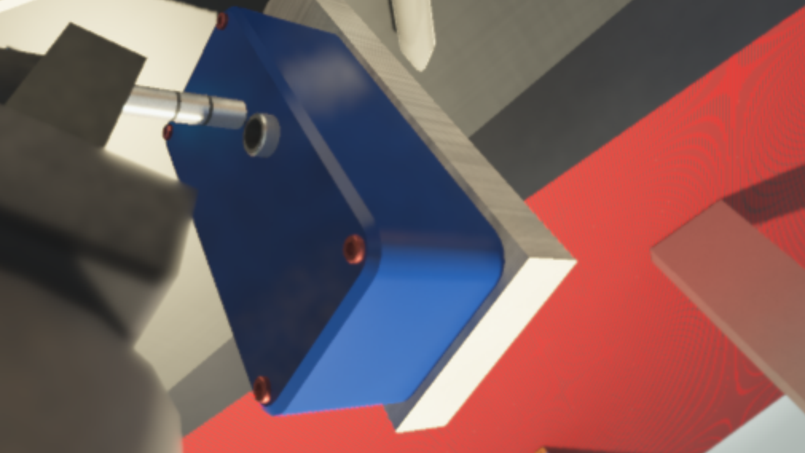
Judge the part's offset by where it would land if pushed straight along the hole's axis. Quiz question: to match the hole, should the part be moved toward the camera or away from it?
Toward it

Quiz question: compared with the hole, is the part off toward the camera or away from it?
Away from it

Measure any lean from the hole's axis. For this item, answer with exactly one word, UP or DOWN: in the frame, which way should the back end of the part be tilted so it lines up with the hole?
UP

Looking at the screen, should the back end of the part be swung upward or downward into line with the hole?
upward

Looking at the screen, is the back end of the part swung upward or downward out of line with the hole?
downward

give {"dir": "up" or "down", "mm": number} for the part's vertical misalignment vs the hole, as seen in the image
{"dir": "up", "mm": 4}
